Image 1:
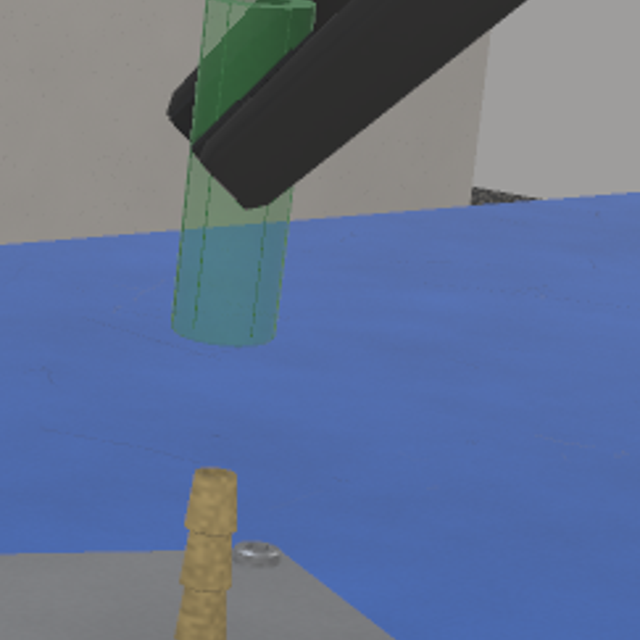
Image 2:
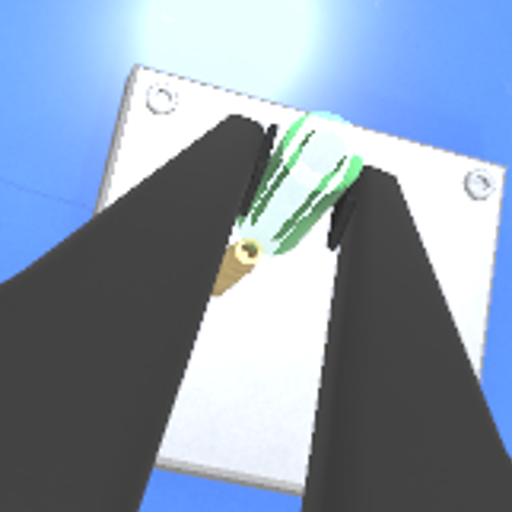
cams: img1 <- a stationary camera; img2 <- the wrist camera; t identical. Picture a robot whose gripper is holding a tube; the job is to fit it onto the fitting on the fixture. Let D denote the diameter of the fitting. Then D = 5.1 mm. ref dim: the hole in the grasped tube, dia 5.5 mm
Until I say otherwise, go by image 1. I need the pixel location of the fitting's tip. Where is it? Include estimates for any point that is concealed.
(215, 472)
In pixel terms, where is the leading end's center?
(222, 333)
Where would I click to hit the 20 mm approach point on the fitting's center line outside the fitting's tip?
(235, 264)
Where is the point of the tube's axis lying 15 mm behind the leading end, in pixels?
(240, 173)
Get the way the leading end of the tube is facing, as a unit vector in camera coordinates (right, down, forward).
[-0.06, 0.94, 0.35]
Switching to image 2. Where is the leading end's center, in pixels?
(271, 221)
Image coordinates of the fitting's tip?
(249, 251)
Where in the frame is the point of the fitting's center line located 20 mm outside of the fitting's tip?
(288, 217)
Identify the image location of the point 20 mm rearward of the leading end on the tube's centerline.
(303, 178)
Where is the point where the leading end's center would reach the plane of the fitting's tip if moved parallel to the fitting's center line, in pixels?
(245, 243)
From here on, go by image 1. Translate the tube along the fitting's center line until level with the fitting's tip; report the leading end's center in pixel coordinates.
(209, 475)
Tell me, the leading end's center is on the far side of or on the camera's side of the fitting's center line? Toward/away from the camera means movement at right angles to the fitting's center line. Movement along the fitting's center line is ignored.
camera's side
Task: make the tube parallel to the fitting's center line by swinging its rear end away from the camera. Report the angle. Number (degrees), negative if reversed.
4.1
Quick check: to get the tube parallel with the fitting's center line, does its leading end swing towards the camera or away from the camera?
towards
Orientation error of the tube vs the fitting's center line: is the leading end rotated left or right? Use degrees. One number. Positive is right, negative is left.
-1.3
